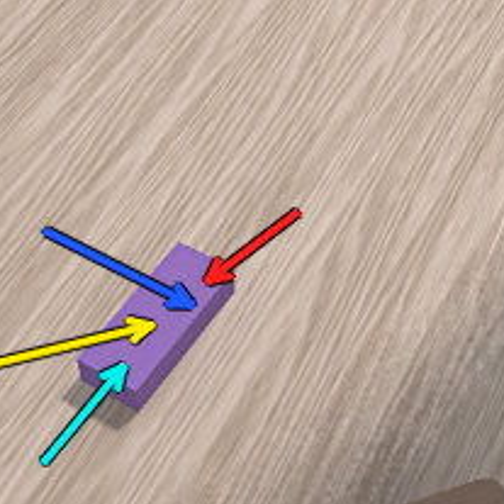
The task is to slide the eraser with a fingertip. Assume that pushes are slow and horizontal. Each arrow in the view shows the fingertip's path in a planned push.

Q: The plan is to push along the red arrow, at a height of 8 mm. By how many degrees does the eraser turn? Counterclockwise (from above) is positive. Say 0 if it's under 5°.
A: 0
